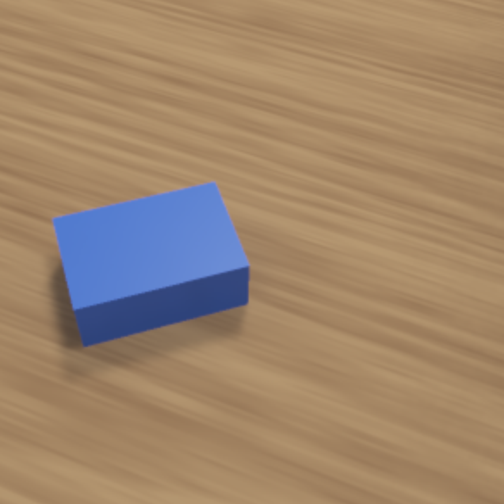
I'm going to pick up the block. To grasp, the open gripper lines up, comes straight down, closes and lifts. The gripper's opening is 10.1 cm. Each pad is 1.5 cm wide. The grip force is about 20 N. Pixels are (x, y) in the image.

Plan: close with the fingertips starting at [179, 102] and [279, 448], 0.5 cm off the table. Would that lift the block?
Yes.
